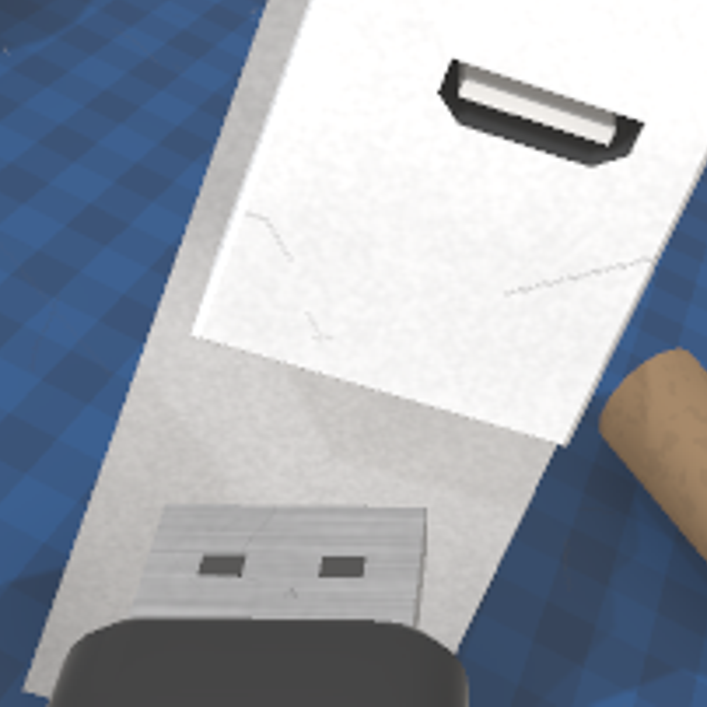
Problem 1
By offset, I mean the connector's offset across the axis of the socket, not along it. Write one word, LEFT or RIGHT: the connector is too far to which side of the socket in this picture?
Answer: LEFT
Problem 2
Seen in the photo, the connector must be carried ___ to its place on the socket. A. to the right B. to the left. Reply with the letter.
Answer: A
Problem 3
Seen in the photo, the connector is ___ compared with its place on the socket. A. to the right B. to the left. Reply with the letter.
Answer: B
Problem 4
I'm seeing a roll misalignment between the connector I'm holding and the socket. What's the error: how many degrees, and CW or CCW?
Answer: 21° CCW
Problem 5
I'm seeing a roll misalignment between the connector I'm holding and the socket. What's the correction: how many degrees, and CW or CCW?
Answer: 21° CW
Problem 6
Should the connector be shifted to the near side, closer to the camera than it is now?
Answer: Yes
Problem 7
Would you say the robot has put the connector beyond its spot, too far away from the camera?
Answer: Yes
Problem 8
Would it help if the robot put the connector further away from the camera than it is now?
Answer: No
